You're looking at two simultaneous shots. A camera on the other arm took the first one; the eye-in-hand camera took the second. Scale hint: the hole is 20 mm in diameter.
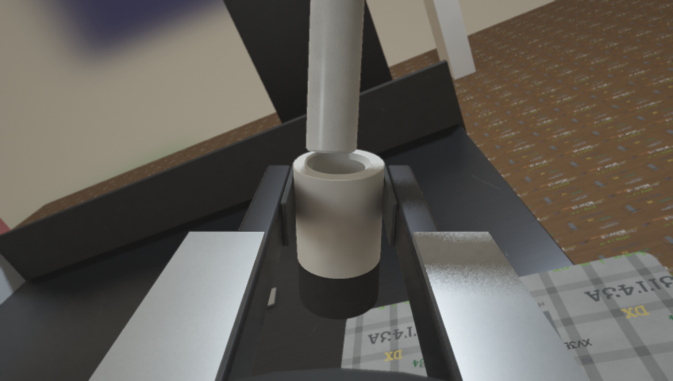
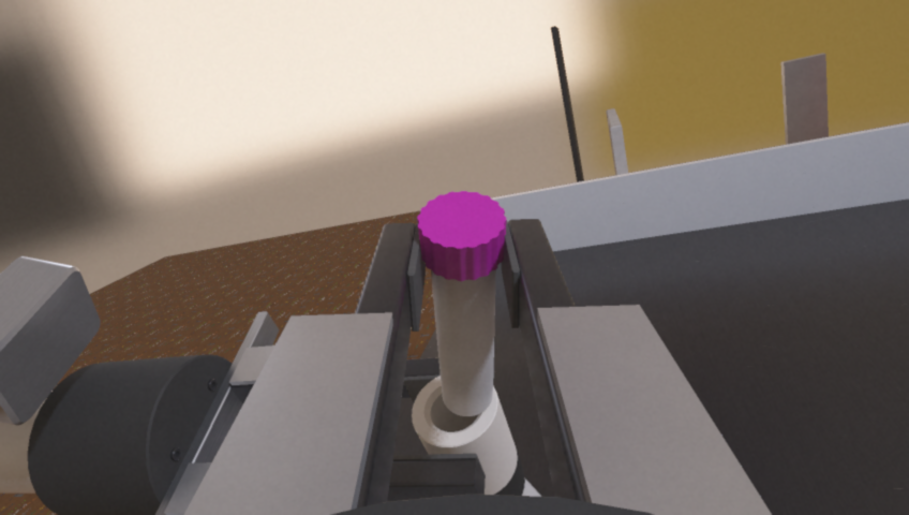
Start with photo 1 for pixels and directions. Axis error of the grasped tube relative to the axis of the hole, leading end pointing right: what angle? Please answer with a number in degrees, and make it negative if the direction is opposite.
-3

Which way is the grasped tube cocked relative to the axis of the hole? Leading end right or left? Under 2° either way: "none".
left

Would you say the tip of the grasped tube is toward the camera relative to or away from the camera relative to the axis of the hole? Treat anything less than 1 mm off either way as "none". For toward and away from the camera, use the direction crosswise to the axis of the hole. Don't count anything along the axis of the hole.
away

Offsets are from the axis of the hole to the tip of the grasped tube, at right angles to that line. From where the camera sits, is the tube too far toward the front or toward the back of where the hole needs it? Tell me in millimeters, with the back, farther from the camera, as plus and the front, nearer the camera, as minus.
+6 mm

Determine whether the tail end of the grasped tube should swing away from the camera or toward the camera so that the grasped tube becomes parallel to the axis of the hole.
toward

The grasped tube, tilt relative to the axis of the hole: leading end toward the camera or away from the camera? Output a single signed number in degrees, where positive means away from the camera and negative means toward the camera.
-13
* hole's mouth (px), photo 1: (338, 162)
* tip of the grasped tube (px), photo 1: (331, 151)
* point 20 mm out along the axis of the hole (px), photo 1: (338, 109)
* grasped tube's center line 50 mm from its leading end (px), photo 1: (336, 12)
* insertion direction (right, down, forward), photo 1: [0.00, 0.91, 0.41]
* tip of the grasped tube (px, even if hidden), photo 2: (467, 394)
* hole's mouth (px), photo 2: (454, 406)
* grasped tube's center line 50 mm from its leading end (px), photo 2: (464, 309)
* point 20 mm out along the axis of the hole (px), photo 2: (440, 374)
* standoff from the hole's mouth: 3 mm
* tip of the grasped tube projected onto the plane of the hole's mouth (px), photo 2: (469, 398)
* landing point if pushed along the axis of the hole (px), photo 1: (331, 157)

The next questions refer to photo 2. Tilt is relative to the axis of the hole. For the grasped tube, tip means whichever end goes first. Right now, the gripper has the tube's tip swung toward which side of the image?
Left

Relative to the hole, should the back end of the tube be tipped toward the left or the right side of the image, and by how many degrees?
Toward the left side, 11 degrees
